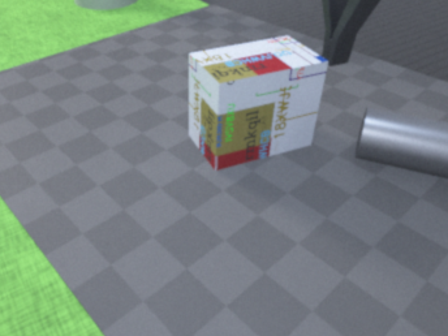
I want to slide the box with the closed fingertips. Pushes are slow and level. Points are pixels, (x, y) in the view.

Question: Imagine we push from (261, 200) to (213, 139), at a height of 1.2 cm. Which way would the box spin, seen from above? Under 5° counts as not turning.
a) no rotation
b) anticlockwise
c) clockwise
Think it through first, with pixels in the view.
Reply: In the view, it goes mostly up.
The center of mass is at (252, 101). Projected to the push's height, it's at (250, 125).
The push's line passes left of the center of mass.
Pushing up, left of the center of mass, turns it clockwise.
Answer: c
